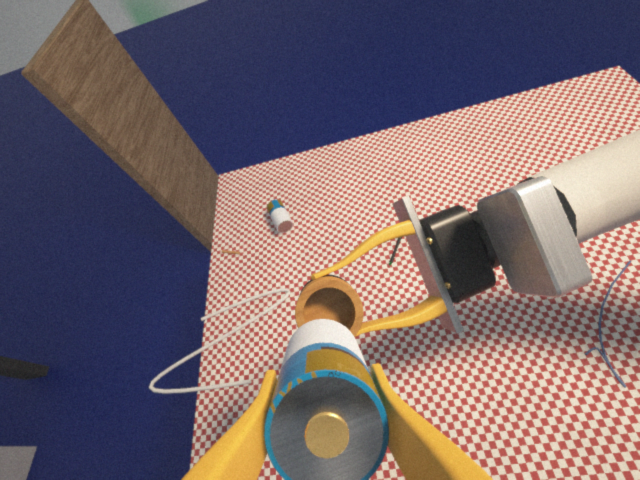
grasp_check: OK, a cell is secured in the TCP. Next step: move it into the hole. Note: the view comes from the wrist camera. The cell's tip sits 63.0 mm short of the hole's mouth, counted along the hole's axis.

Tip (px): (322, 355)
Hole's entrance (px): (329, 313)
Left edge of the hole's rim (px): (303, 313)
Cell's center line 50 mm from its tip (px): (325, 412)
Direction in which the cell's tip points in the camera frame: [-0.01, 0.02, 1.00]
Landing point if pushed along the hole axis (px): (320, 322)

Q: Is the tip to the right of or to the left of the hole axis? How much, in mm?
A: Left, 5.4 mm

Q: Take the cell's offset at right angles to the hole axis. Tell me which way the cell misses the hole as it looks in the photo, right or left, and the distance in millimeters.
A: Left, 5.4 millimeters

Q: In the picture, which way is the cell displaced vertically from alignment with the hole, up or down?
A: Down

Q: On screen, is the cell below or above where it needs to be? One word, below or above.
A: below
